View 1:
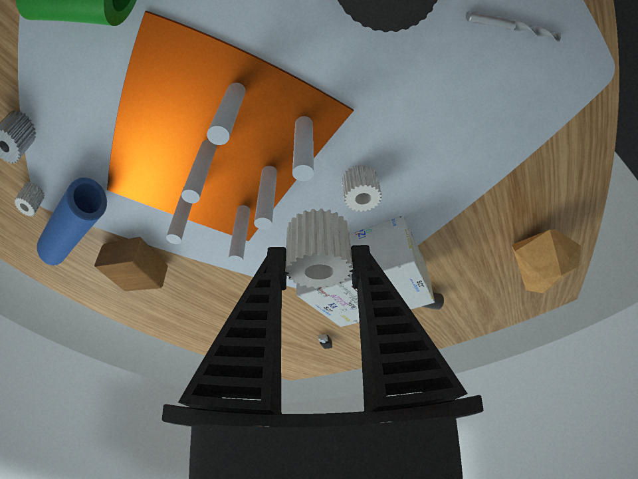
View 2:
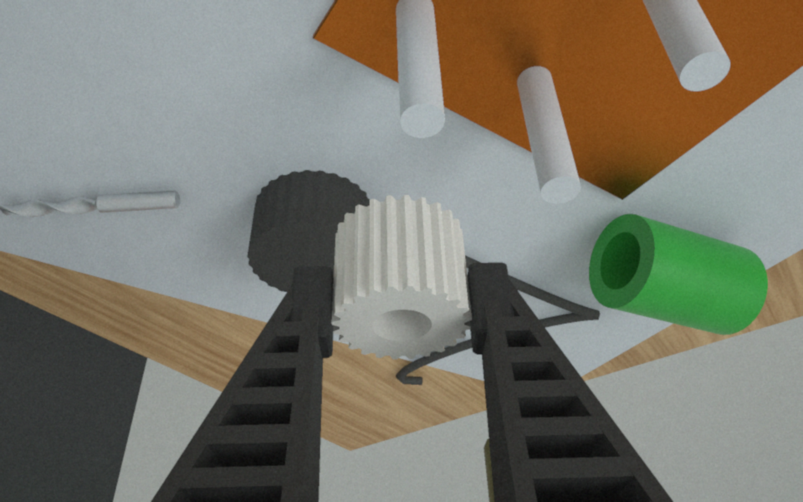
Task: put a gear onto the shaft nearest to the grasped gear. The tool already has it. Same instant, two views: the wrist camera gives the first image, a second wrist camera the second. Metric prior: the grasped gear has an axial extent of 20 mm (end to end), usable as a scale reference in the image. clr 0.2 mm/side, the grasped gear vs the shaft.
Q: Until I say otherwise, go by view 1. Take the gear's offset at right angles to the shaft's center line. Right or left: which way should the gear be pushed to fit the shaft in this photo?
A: It should be pushed to the left.
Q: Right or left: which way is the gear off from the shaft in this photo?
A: It's off to the right.
